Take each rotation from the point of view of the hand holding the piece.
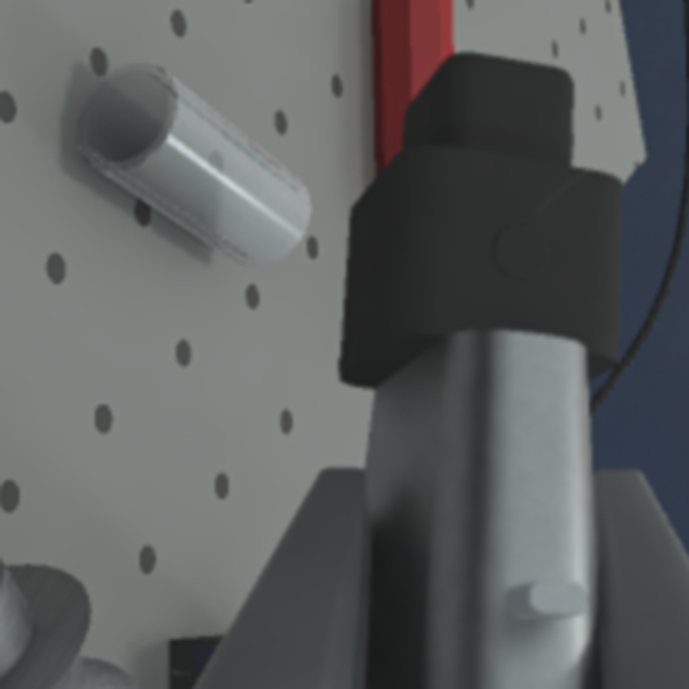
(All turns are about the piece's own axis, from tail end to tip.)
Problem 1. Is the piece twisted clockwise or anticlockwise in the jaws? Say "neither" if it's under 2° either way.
Clockwise

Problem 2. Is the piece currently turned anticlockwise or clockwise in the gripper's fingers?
Clockwise
